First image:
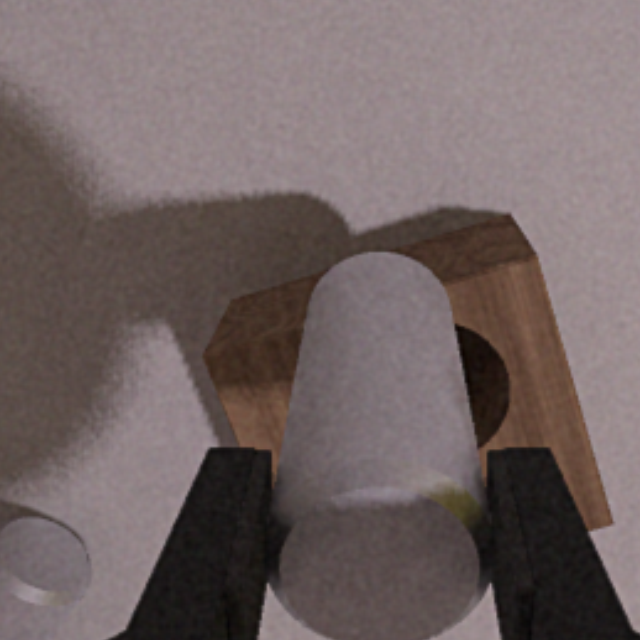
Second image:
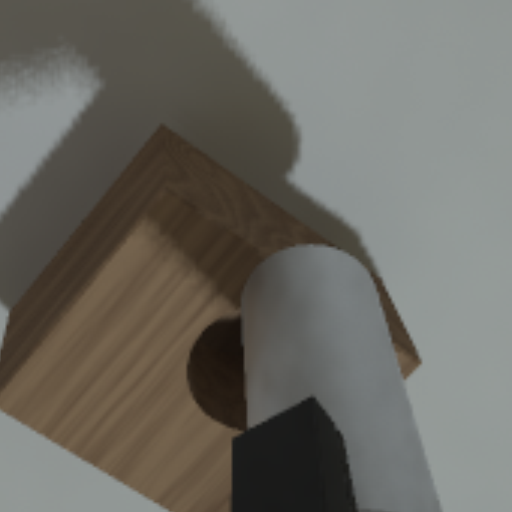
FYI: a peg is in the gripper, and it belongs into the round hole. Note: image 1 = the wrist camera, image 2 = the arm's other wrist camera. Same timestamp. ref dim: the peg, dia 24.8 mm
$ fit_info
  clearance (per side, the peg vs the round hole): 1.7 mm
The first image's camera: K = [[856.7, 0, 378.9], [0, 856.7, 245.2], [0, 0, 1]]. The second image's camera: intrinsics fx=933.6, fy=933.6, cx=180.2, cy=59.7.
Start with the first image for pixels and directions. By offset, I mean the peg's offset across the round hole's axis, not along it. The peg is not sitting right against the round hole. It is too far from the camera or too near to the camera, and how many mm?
Too near to the camera, by 17.3 mm.
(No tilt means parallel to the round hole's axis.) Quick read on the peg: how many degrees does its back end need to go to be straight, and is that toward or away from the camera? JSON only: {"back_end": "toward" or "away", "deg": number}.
{"back_end": "toward", "deg": 5.1}
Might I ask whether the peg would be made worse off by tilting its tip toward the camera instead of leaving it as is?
Yes
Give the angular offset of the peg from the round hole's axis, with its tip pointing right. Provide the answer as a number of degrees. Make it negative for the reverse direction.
0.4
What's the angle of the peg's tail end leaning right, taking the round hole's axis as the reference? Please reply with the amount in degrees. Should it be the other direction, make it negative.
-0.4
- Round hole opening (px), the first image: [433, 394]
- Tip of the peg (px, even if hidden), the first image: [379, 314]
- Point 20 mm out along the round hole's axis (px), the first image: [440, 447]
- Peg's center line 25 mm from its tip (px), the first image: [379, 386]
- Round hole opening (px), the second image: [259, 370]
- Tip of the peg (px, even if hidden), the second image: [308, 297]
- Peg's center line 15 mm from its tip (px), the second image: [317, 349]
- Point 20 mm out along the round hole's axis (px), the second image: [274, 440]
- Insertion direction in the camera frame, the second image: [-0.04, -0.29, 0.96]
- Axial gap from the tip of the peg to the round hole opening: 3.3 mm
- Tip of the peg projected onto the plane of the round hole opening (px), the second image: [305, 288]
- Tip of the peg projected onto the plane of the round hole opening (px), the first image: [379, 308]
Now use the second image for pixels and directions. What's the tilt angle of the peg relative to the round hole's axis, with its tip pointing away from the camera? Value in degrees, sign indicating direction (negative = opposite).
-1.8
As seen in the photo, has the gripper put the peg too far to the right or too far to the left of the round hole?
It has put it too far to the right.
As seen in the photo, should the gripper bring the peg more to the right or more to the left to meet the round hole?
It should bring it more to the left.
